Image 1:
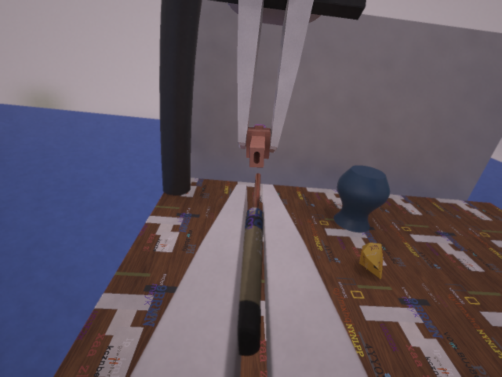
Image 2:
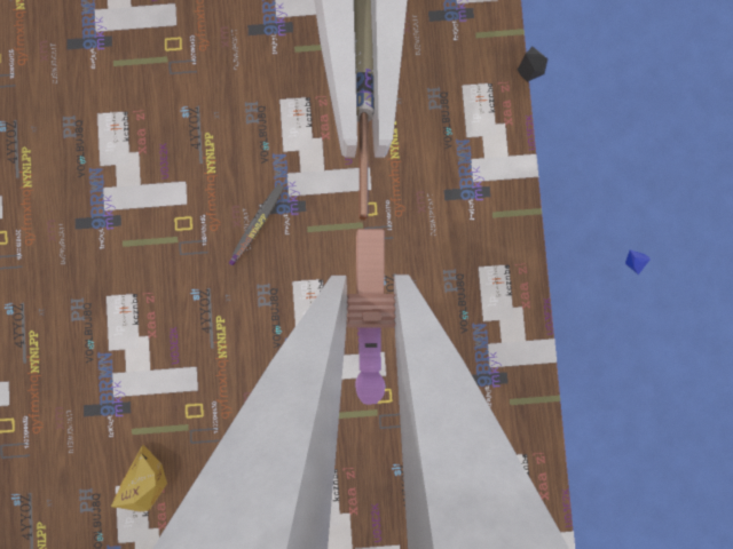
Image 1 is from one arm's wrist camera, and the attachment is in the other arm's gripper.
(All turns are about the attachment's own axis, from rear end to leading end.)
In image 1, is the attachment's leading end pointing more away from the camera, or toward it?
Toward

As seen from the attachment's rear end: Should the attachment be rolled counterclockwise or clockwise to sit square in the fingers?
Counterclockwise
